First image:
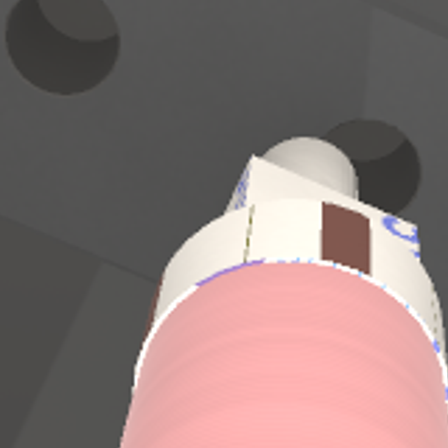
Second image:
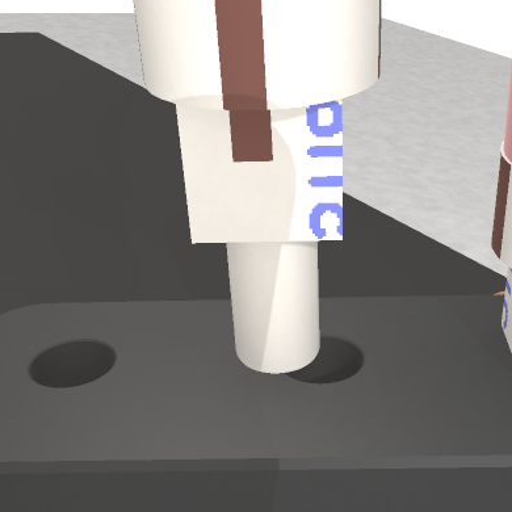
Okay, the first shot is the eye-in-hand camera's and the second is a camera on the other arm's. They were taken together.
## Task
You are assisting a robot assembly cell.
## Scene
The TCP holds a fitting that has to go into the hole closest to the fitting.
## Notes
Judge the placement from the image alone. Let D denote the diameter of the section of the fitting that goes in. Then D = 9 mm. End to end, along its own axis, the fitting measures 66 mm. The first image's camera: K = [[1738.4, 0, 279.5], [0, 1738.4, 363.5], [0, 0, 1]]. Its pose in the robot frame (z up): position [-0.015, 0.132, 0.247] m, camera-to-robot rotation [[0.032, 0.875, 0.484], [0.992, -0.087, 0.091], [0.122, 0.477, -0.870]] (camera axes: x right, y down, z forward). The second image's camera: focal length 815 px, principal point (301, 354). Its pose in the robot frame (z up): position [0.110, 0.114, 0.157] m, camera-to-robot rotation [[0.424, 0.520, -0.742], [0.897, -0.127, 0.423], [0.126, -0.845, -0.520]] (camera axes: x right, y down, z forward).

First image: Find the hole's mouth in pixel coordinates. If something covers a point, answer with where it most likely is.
(365, 173)
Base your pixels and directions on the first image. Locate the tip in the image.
(304, 186)
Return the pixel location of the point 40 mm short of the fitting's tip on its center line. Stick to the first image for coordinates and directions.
(290, 411)
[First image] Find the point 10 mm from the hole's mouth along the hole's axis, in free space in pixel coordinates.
(366, 217)
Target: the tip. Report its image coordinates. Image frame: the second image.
(278, 350)
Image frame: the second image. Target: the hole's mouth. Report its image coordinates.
(321, 357)
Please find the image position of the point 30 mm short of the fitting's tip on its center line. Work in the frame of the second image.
(262, 63)
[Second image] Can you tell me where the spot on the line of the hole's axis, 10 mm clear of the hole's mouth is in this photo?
(319, 278)
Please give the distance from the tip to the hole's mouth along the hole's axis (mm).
2.6 mm
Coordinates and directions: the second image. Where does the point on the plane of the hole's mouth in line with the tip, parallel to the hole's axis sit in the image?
(279, 370)
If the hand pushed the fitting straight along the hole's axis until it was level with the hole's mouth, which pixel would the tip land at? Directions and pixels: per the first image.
(305, 175)
